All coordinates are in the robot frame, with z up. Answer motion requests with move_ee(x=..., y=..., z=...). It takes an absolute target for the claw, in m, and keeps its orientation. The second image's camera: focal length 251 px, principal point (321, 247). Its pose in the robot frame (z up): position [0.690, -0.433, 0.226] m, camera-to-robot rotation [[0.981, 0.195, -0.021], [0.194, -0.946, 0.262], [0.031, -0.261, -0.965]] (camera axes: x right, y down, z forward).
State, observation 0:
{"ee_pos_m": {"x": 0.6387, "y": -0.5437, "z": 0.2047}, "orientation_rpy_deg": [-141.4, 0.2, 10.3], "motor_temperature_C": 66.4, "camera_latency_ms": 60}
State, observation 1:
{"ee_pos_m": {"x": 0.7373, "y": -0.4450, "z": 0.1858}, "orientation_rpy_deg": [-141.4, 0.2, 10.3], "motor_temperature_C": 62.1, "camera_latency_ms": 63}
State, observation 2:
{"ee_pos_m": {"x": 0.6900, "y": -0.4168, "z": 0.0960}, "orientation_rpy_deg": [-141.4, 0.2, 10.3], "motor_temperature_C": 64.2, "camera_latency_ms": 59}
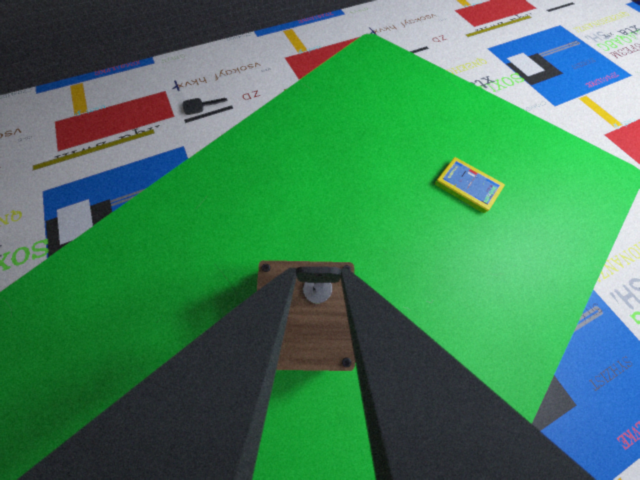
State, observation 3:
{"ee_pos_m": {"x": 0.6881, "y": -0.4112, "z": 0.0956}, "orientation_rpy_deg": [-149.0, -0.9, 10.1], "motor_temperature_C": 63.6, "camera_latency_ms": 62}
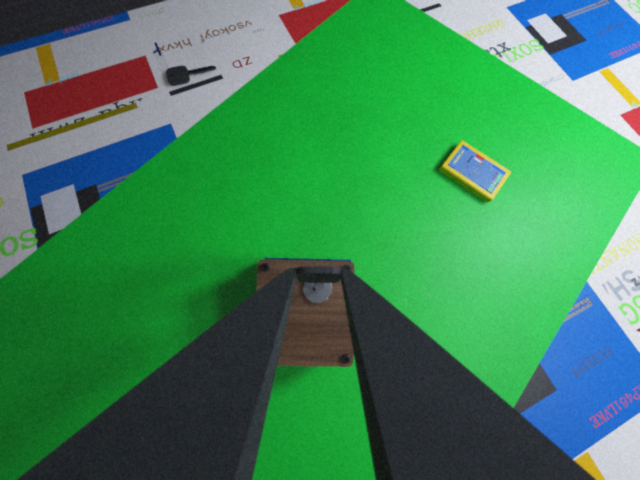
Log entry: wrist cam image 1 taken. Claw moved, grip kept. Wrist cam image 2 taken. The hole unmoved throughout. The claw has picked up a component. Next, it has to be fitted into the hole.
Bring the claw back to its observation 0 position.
move_ee(x=0.6387, y=-0.5437, z=0.2047)
